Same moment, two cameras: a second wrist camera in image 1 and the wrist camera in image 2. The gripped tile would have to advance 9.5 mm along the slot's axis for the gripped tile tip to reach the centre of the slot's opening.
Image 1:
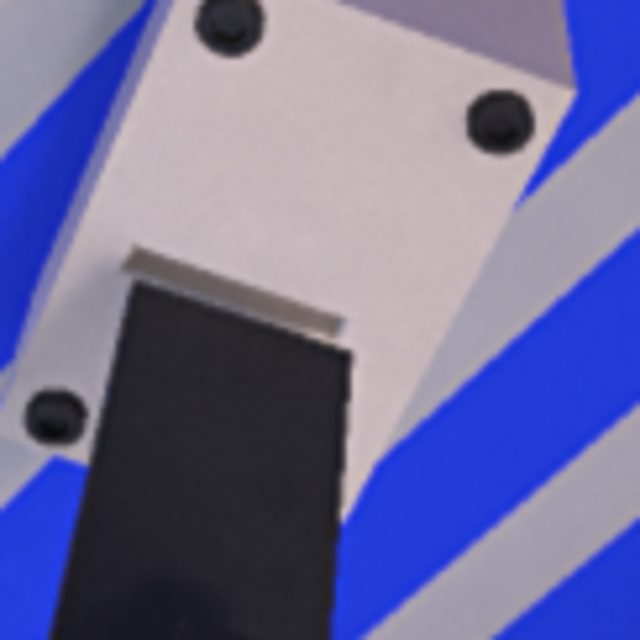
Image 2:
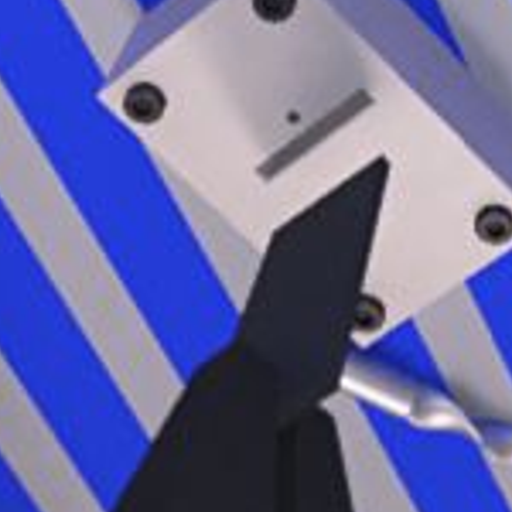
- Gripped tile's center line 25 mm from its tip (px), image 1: [206, 554]
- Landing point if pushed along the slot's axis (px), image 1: [251, 256]

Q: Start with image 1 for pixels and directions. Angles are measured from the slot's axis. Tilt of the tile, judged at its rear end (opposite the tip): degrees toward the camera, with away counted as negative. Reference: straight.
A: -6°

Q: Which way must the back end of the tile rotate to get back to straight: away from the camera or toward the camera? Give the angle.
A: Toward the camera, 6°
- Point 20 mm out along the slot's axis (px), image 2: [296, 223]
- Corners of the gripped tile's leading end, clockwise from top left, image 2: [272, 230], [382, 152], [391, 162], [282, 240]
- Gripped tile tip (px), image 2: [331, 197]

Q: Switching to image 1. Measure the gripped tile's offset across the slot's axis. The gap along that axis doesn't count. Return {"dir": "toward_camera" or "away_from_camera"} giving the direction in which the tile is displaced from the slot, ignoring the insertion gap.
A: {"dir": "toward_camera"}

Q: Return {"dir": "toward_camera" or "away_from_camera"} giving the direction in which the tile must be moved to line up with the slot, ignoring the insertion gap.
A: {"dir": "away_from_camera"}
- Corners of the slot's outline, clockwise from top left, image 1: [134, 248], [346, 321], [335, 342], [124, 269]

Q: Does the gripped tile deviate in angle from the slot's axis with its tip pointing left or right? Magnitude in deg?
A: 0 deg

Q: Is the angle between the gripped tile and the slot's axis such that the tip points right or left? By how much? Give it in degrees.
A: 0 deg
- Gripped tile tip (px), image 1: [241, 321]
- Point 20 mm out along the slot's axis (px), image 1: [213, 445]
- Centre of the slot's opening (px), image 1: [236, 296]
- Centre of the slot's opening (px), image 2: [313, 136]
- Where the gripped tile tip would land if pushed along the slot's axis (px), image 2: [337, 157]

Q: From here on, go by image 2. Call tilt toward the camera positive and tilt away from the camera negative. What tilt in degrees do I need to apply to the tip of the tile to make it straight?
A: +3°

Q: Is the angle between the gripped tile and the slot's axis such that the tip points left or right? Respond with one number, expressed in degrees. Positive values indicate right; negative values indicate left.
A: 5

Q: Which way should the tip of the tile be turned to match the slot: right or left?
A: Left
